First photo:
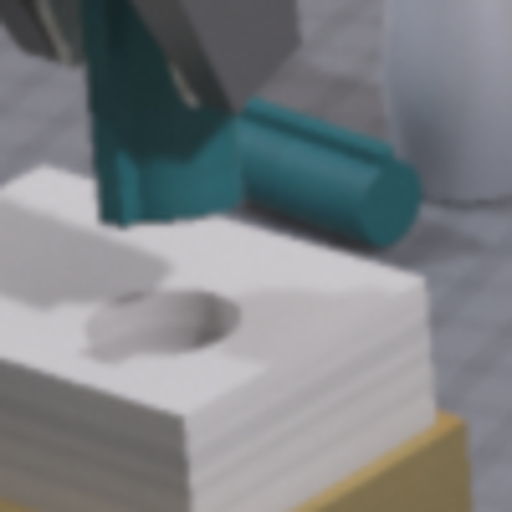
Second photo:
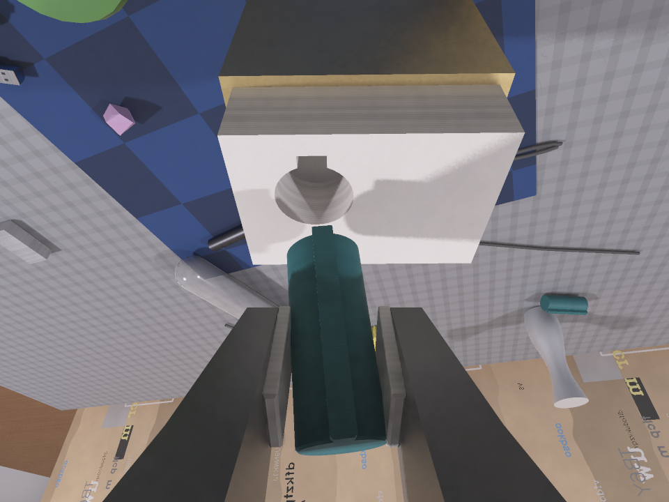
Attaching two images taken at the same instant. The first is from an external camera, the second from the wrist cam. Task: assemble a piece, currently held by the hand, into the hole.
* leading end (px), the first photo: (174, 206)
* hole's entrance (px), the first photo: (163, 322)
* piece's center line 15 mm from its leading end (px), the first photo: (163, 78)
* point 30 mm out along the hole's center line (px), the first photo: (141, 78)
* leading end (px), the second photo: (322, 253)
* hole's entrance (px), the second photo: (314, 197)
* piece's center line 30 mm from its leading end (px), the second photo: (337, 393)
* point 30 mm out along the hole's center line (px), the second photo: (308, 312)
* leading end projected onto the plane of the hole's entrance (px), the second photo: (323, 214)
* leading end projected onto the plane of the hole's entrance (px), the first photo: (182, 300)
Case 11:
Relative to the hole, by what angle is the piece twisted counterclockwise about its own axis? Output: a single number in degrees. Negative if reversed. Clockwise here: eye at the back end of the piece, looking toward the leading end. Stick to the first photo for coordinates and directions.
-1
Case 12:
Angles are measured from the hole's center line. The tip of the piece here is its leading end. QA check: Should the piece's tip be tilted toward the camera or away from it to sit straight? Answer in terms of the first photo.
The tip should be tilted 8° away from the camera.
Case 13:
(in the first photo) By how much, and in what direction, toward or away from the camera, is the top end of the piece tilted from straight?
8° away from the camera
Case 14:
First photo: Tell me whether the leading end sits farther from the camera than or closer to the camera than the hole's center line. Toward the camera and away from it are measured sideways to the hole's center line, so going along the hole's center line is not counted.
farther
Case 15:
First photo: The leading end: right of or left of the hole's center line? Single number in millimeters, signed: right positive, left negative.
2.4
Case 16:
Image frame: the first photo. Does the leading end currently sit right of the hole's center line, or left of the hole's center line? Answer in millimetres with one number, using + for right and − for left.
2.4
